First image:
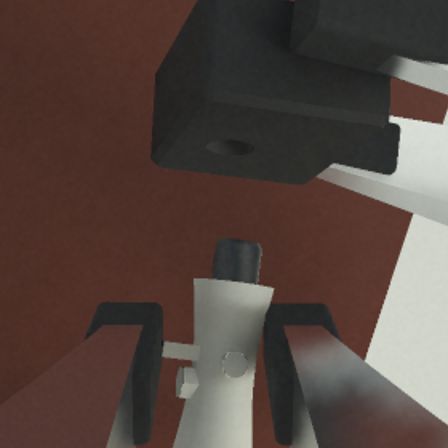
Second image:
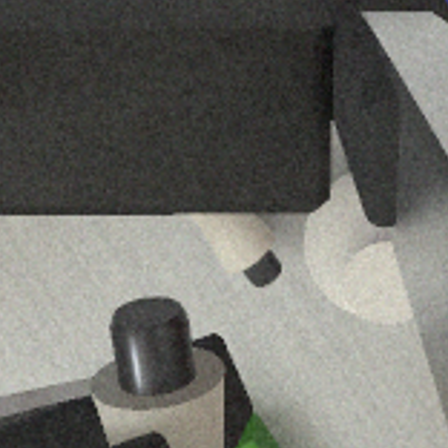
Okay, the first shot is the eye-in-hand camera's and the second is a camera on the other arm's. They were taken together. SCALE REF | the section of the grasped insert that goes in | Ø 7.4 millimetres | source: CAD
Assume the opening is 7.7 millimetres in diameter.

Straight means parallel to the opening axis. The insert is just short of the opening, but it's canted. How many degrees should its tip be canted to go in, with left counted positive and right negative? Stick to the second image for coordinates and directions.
-8°
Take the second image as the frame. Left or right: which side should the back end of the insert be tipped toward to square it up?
Left
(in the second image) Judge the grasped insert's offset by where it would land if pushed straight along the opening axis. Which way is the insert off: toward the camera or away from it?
Toward the camera, 2 mm.
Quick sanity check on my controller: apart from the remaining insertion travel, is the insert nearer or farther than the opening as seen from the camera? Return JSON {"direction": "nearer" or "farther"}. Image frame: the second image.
{"direction": "nearer"}
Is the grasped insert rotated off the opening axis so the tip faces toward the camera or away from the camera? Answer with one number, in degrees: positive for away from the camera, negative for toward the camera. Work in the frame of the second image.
-3
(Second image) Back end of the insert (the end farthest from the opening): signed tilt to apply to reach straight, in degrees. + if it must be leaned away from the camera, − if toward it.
-3°
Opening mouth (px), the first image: [230, 147]
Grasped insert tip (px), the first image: [239, 241]
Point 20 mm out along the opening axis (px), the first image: [225, 272]
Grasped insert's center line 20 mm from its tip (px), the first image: [223, 367]
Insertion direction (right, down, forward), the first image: [0.04, -0.99, 0.13]
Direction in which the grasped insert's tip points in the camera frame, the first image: [0.12, -0.99, 0.01]
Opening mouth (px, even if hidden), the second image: [132, 152]
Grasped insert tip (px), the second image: [147, 311]
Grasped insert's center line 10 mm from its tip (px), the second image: [162, 408]
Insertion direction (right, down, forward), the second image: [0.00, -0.98, -0.22]
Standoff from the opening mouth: 15 mm
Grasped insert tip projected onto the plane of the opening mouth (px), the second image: [147, 160]
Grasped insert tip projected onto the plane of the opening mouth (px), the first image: [243, 152]
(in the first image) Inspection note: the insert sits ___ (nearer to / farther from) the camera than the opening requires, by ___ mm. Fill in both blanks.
Farther from, 2 mm
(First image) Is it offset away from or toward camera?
Away
